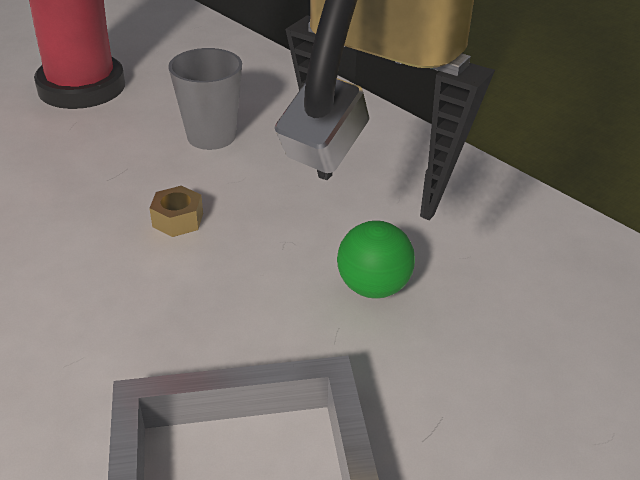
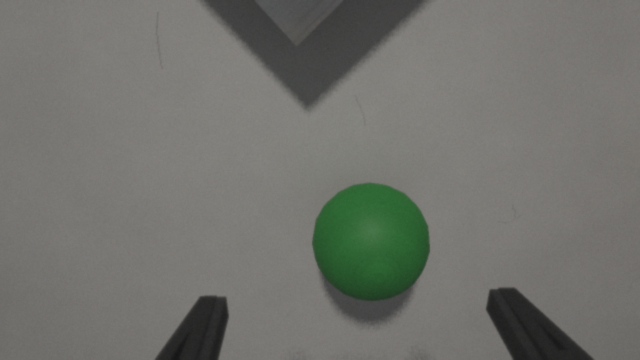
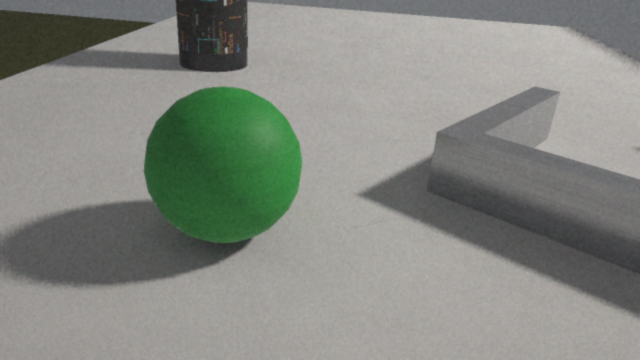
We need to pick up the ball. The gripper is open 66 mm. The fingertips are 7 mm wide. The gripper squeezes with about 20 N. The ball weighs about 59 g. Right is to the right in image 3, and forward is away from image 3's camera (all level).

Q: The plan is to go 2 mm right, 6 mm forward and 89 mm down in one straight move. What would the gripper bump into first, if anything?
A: Nothing
